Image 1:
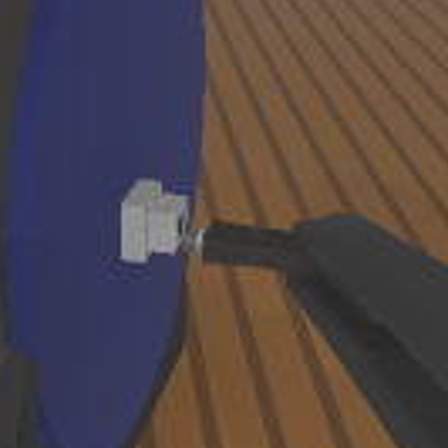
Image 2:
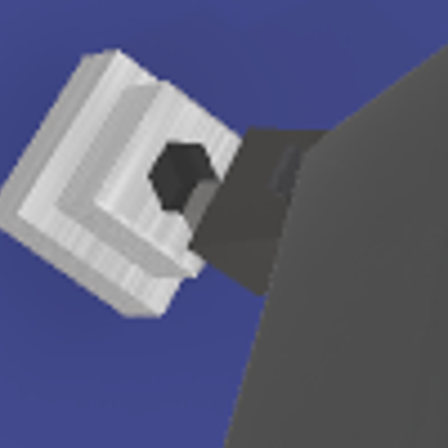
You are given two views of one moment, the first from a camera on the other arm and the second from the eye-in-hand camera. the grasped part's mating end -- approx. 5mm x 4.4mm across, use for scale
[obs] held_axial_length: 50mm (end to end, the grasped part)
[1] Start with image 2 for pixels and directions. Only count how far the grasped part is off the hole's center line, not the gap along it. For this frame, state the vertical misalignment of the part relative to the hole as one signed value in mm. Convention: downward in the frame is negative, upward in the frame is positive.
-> -2.7 mm
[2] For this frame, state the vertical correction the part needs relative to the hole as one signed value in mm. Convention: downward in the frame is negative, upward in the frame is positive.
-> +2.7 mm
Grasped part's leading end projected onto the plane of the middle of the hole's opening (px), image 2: [204, 214]
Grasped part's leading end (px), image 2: [212, 214]
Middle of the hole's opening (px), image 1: [181, 224]
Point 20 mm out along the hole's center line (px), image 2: [338, 162]
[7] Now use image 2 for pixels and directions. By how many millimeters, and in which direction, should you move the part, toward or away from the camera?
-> 1.4 mm toward the camera
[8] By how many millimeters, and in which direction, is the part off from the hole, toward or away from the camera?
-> 1.4 mm away from the camera
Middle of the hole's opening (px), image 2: [183, 178]
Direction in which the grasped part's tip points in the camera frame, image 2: [-0.61, 0.10, 0.79]
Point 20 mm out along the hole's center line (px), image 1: [267, 234]
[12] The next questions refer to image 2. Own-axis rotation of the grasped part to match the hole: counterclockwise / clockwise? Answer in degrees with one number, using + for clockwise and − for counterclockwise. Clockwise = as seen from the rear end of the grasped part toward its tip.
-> 2
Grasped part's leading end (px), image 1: [183, 238]
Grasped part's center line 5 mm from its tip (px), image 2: [248, 211]
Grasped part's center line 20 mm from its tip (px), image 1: [270, 249]
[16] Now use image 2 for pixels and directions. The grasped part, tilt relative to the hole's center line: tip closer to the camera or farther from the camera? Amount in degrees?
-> 0°
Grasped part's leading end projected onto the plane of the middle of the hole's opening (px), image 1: [179, 238]
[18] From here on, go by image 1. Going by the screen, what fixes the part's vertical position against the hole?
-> Bring it higher
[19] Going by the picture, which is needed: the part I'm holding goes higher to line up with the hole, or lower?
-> higher
